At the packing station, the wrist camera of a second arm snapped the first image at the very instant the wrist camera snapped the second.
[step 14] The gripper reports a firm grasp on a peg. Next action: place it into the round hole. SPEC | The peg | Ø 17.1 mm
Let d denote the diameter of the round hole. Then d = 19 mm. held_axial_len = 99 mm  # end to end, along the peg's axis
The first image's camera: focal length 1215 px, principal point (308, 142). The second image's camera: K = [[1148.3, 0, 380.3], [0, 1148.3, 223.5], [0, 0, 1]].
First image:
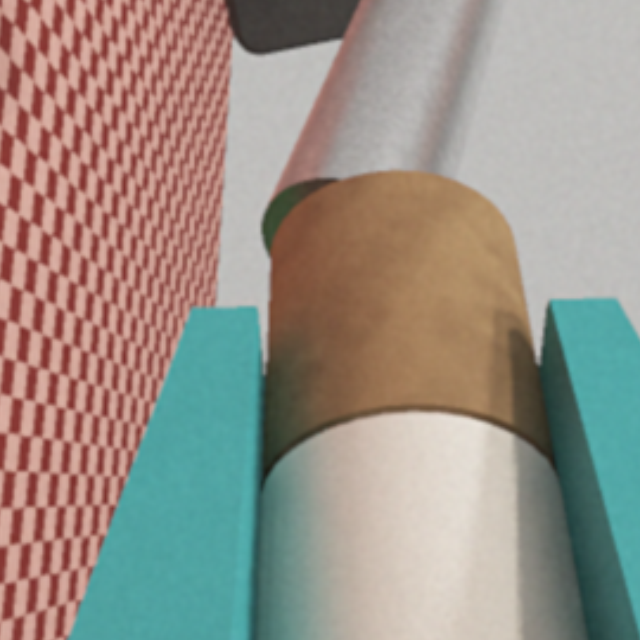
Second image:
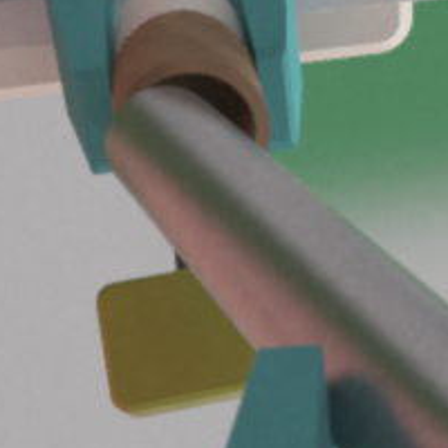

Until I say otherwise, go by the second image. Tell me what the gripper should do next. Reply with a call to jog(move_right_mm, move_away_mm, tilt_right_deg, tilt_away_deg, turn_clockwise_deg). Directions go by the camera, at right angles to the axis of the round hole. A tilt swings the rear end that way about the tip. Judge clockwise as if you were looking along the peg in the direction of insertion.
jog(4.5, 0.0, -15, 2, 0)
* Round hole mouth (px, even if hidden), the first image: (392, 262)
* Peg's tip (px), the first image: (345, 246)
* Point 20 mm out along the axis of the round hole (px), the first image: (383, 130)
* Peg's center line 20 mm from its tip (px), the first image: (390, 124)
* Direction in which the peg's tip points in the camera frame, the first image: [-0.27, 0.60, -0.75]
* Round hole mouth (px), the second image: (192, 133)
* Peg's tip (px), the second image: (163, 142)
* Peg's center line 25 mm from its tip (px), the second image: (220, 200)
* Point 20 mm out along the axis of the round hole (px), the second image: (201, 187)
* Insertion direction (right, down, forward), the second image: [-0.20, -0.43, 0.88]
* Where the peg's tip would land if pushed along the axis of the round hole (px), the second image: (162, 136)
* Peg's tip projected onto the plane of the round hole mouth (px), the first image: (345, 264)

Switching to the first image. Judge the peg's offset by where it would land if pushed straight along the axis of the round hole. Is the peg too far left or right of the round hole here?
left

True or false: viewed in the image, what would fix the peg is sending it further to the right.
True
